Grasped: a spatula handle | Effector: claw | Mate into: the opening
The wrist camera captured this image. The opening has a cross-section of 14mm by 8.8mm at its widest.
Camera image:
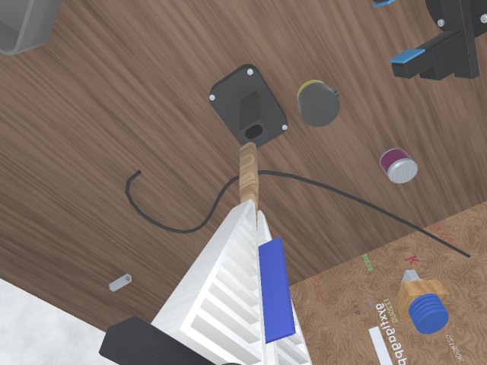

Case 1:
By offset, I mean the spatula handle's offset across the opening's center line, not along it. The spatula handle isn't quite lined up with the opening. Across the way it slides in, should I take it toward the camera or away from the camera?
toward
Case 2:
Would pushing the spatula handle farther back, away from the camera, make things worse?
Yes
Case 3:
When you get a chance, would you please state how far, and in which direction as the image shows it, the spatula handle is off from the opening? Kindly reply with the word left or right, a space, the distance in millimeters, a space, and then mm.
left 4.7 mm
